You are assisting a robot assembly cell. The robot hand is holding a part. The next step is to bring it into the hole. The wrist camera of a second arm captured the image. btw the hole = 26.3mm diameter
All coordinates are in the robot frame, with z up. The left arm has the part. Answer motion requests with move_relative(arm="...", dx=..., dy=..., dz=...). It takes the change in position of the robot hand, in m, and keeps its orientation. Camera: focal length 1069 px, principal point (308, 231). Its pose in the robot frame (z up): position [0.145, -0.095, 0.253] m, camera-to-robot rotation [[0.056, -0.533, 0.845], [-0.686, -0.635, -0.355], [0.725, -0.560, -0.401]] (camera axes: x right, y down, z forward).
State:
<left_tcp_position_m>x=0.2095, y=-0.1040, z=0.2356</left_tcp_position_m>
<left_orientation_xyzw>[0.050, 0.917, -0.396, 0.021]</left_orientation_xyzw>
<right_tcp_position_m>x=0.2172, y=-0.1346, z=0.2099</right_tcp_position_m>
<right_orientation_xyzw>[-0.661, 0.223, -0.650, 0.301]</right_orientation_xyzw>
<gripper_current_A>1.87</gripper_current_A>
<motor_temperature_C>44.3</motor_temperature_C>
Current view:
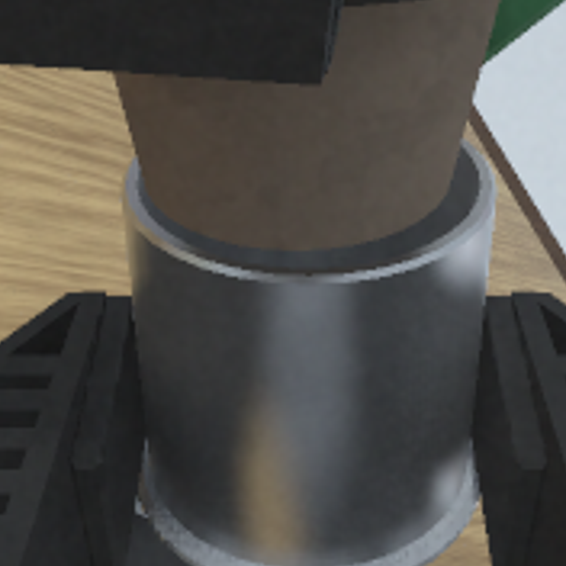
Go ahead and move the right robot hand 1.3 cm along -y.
move_relative(arm="right", dx=0.0000, dy=-0.0130, dz=0.0000)
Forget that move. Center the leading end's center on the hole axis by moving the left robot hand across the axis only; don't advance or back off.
move_relative(arm="left", dx=0.0073, dy=-0.0003, dz=0.0003)
